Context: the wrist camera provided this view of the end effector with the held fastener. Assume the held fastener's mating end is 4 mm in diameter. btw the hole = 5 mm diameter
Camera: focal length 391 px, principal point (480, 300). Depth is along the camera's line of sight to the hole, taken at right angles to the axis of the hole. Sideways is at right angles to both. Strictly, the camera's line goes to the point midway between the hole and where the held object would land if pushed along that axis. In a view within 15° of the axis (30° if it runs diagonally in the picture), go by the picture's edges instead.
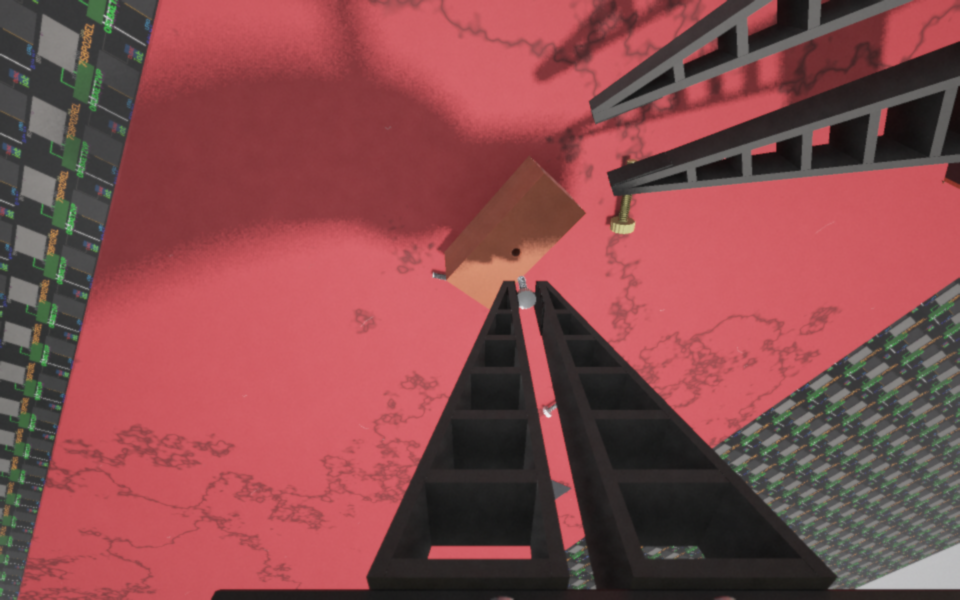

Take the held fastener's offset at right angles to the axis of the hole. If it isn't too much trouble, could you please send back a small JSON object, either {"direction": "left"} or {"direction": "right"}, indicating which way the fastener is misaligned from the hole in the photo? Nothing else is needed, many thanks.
{"direction": "left"}

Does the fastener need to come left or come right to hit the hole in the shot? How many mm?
Right, 2 mm

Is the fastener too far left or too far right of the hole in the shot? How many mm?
Left, 2 mm

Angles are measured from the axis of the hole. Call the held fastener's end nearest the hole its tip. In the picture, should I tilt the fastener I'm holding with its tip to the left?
Yes

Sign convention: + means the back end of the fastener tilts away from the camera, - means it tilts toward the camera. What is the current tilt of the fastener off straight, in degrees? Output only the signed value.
-6

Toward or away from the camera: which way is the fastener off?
Away from the camera

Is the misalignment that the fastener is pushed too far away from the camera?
Yes

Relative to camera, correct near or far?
Near
